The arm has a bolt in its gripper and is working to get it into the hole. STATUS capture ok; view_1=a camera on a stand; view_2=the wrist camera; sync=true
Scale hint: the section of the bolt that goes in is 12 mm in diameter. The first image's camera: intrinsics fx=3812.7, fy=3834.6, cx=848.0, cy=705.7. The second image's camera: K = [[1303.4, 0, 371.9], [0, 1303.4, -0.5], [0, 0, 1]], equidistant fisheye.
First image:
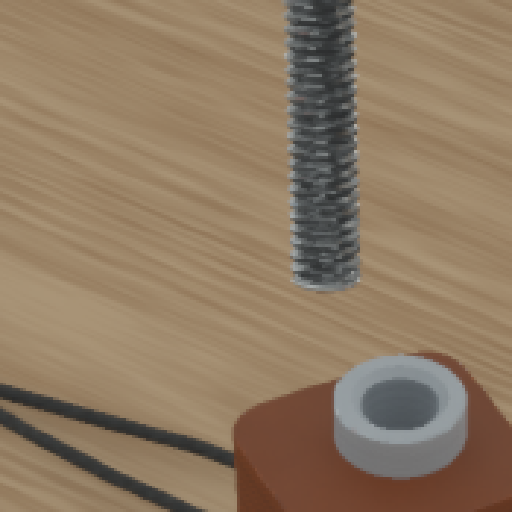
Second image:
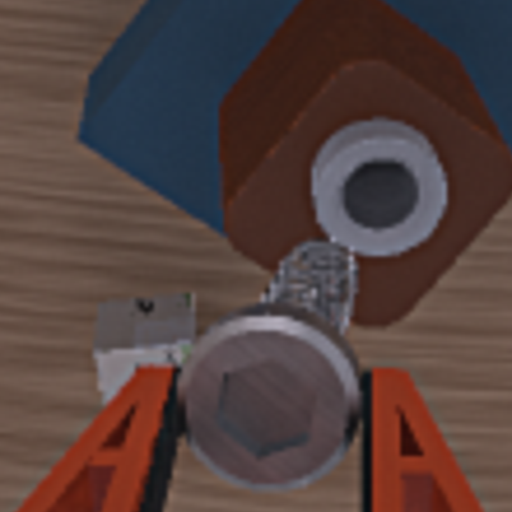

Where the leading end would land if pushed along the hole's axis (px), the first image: [329, 382]
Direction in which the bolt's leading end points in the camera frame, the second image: [0.03, 0.03, 1.00]
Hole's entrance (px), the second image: [381, 199]
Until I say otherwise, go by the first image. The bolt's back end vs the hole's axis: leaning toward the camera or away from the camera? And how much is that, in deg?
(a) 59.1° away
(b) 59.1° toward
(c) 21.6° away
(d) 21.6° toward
c
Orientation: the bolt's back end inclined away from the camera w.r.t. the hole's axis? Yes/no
Yes
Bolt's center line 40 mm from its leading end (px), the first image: [320, 46]
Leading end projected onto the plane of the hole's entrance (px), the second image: [308, 210]
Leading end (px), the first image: [326, 282]
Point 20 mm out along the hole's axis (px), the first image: [398, 307]
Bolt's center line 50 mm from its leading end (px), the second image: [289, 350]
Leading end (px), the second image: [320, 274]
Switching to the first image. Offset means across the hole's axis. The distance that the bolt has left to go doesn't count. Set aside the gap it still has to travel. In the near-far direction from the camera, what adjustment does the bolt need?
Move it nearer the camera.
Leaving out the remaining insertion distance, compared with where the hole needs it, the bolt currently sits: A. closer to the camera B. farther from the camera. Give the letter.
B
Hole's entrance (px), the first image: [399, 397]
